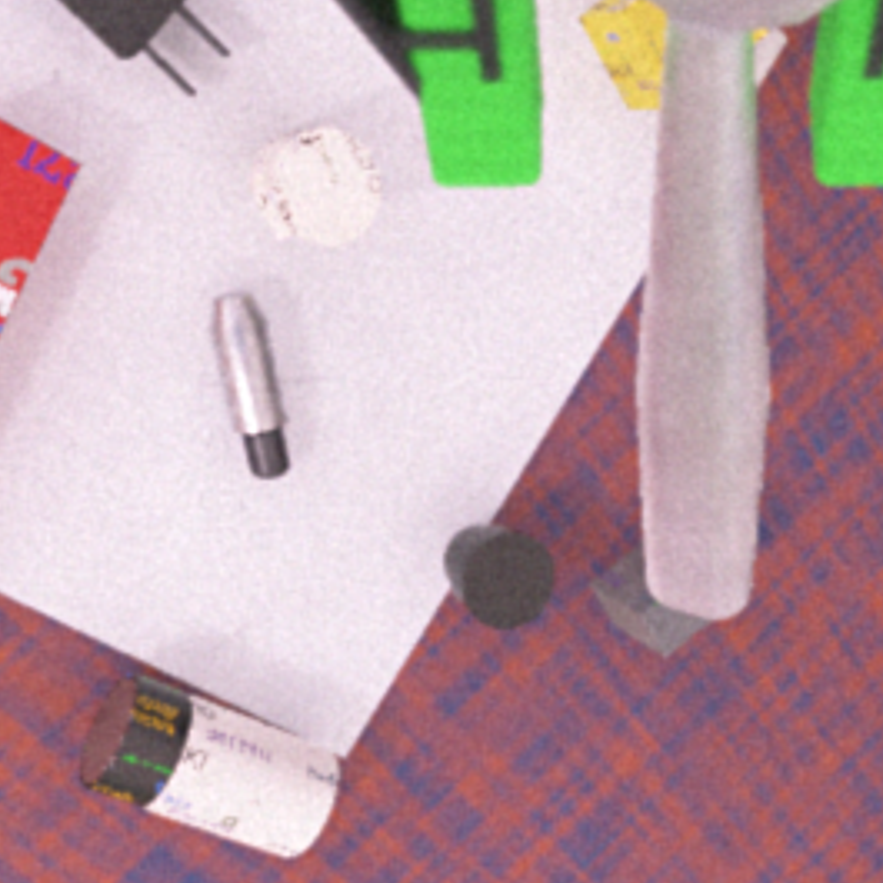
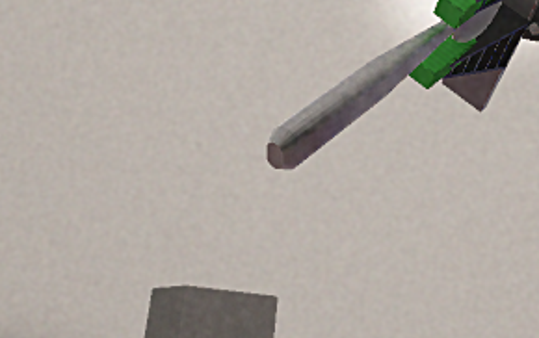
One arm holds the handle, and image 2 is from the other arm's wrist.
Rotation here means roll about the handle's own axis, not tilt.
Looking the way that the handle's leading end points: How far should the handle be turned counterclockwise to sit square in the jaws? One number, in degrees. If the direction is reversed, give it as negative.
19
